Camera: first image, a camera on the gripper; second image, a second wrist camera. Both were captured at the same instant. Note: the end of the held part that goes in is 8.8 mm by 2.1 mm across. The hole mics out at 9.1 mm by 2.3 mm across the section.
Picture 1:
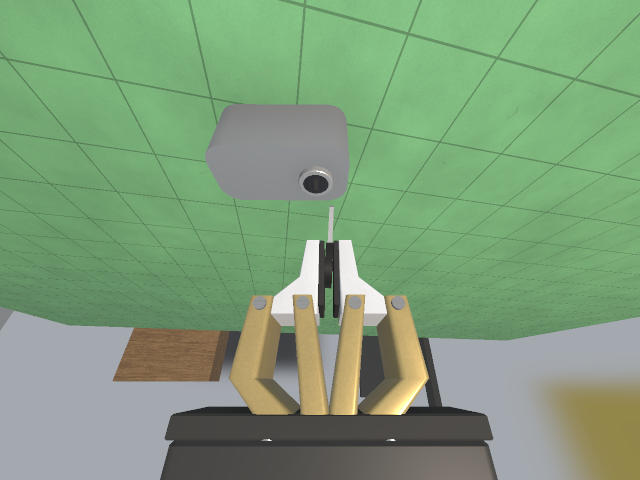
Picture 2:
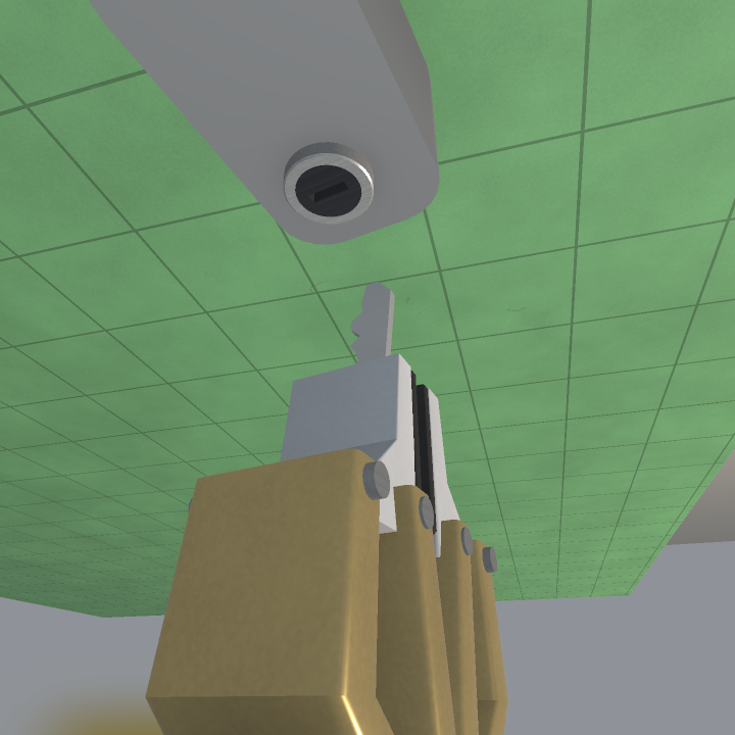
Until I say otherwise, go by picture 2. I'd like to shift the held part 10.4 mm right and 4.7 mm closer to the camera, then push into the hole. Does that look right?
Not yet. That move goes the wrong way. Tilt the held part's rear end 5° right, pivoting on its tip. Move the held part 10.4 mm left and 4.7 mm closer to the camera. Then push it straight in.
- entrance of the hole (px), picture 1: (315,184)
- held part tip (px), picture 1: (331,207)
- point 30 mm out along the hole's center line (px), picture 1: (314,226)
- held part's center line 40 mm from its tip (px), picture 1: (328,283)
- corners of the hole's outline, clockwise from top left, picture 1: (313,178), (317,178), (318,190), (314,190)
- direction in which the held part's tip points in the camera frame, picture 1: [0.05, -0.89, 0.45]
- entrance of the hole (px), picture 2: (328,192)
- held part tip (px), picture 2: (374,286)
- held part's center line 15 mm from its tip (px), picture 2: (368,345)
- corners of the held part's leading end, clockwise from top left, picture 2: (366,284), (377,281), (382,287), (371,290)
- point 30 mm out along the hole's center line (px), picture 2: (323,299)
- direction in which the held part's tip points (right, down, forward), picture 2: [0.08, -0.85, 0.52]
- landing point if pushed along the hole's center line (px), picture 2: (373,209)
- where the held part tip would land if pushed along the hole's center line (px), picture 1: (331,175)
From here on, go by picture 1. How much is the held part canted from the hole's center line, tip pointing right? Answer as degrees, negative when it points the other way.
3
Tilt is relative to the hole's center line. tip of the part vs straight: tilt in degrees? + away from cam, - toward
-4°
